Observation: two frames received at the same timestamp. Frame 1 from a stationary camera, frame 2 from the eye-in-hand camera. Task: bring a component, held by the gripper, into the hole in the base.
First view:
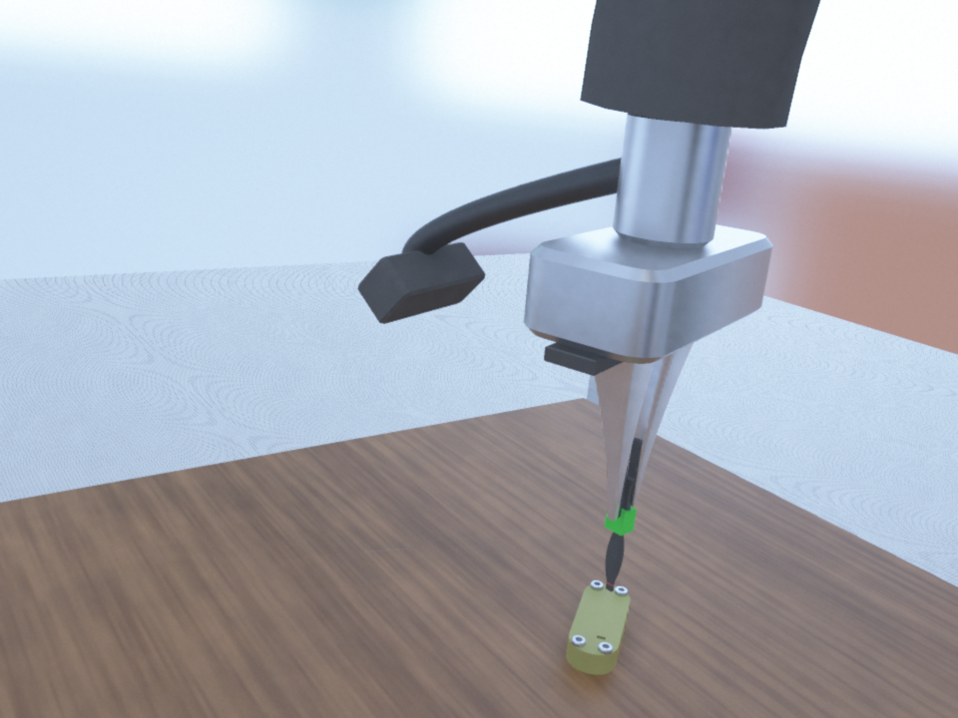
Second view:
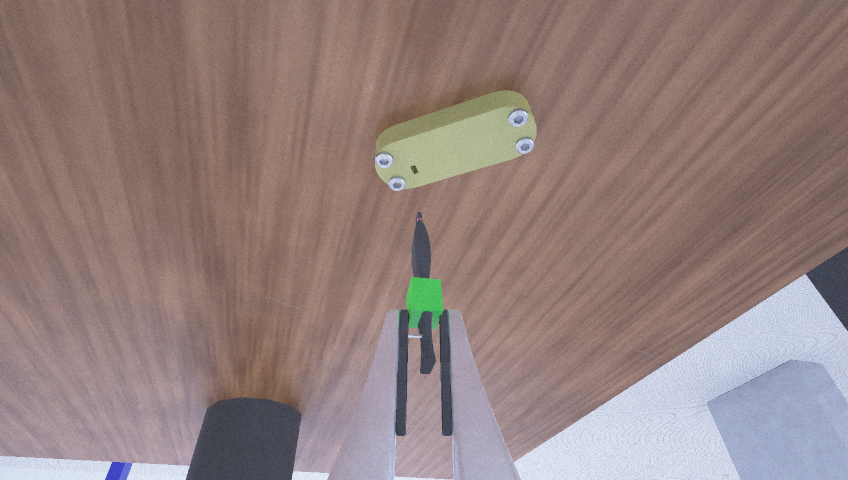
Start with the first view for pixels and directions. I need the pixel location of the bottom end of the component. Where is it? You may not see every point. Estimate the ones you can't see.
(609, 589)
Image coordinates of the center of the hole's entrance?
(601, 637)
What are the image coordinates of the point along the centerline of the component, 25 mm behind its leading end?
(616, 541)
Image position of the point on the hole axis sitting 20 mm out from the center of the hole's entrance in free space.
(607, 601)
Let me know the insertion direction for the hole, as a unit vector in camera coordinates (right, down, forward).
[-0.09, 0.95, 0.31]
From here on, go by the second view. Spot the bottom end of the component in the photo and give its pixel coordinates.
(418, 215)
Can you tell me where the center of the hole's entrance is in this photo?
(414, 169)
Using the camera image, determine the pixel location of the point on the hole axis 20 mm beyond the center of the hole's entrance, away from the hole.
(415, 205)
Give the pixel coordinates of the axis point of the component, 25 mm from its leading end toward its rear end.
(421, 271)
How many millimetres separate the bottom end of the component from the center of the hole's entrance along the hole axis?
25 mm
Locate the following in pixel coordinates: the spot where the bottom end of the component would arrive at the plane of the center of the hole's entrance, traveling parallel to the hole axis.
(417, 169)
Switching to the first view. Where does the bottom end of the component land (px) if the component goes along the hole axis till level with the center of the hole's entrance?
(601, 636)
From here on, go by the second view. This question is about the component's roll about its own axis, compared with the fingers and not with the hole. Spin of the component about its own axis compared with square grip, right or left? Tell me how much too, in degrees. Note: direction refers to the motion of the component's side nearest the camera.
Hard to tell from this view: somewhere between 2° right and 33° right. A closer look or another angle would help.
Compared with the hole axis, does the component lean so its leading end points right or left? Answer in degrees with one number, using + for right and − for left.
-1
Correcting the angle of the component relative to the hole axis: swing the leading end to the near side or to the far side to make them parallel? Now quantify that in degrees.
1° to the near side
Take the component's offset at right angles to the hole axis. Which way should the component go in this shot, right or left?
It should go left.
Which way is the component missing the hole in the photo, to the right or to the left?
It's missing it to the right.
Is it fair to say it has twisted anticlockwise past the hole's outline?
No
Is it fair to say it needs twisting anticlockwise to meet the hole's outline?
Yes
